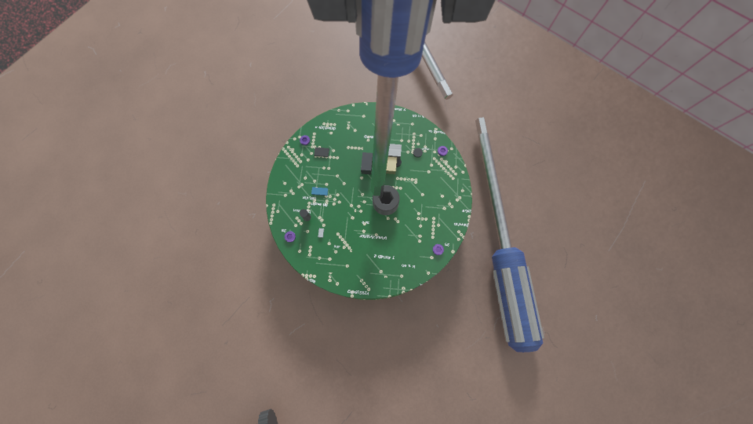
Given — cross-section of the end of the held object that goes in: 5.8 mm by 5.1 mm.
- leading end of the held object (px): (377, 191)
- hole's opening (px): (386, 197)
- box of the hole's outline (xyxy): [379, 191, 392, 203]
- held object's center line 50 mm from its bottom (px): (383, 122)
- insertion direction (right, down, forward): [0.01, 0.26, 0.97]
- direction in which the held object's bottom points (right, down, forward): [-0.04, 0.39, 0.92]
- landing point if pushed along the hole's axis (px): (377, 196)
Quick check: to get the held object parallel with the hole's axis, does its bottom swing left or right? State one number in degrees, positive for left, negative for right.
-3
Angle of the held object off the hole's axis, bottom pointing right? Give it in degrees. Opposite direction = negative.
-3
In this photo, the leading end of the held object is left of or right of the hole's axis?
left
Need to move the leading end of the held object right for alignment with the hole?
yes
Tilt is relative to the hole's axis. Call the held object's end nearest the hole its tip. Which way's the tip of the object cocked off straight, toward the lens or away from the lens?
Toward
